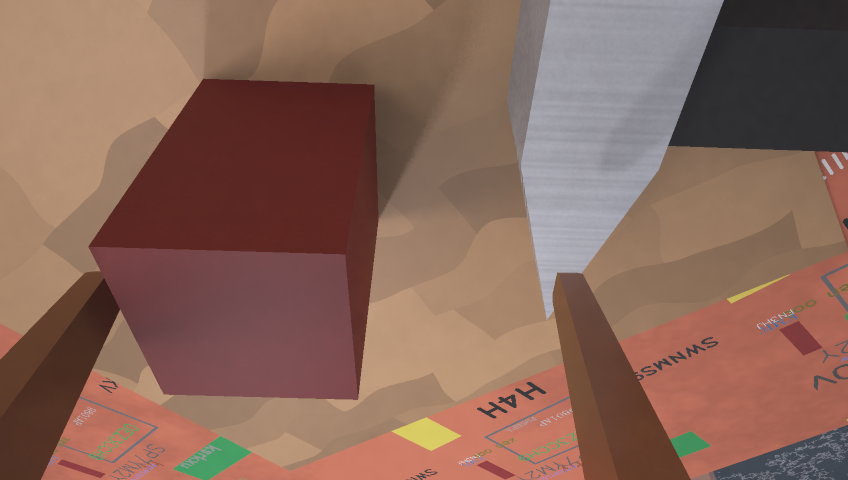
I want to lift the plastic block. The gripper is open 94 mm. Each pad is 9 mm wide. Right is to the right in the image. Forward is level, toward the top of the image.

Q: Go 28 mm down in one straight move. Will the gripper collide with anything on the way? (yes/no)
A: yes
